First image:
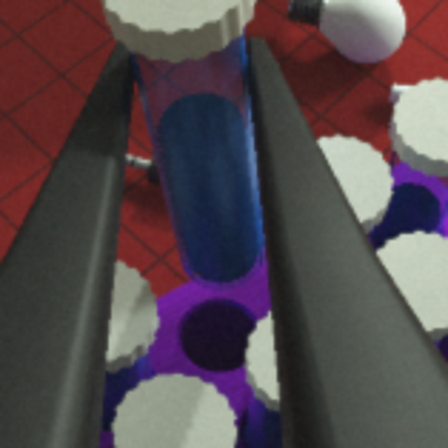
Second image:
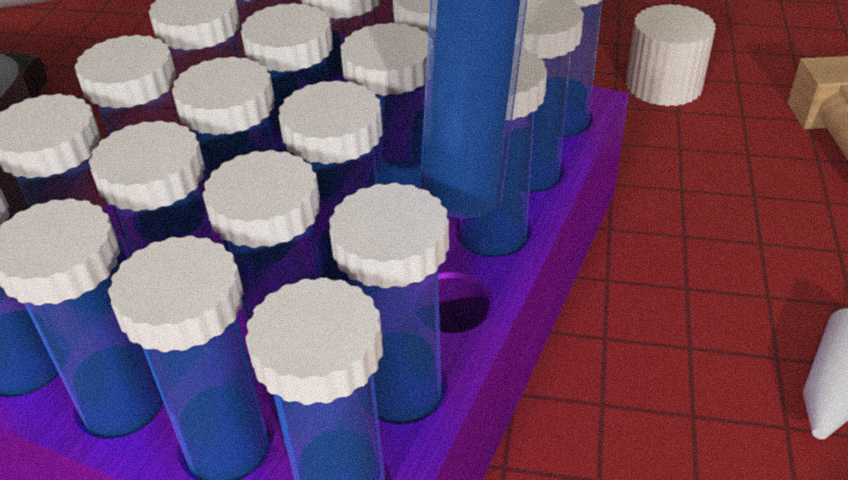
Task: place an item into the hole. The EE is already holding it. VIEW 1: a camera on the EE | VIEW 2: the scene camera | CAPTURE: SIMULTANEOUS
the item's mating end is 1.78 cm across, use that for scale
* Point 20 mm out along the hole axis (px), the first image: (221, 303)
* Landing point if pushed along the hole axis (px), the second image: (461, 311)
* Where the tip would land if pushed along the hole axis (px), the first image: (218, 321)
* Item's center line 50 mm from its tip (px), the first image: (200, 126)
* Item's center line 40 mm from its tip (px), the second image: (476, 21)
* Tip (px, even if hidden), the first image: (222, 255)

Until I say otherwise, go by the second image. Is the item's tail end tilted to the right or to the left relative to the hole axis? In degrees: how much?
Right, 5°

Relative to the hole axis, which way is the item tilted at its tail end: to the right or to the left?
Right
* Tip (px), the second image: (460, 195)
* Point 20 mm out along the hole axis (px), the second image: (450, 242)
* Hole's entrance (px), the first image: (219, 336)

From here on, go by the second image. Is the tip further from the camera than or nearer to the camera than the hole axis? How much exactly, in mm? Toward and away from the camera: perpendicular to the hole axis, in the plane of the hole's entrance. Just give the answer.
Nearer, 3.2 mm

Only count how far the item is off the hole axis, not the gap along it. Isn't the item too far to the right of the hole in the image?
Yes

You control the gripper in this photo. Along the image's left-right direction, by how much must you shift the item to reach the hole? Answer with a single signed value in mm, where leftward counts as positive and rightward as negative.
+2.4 mm

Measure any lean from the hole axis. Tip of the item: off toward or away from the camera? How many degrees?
Toward, 3°

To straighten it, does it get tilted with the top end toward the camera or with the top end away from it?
Top toward
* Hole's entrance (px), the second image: (451, 301)
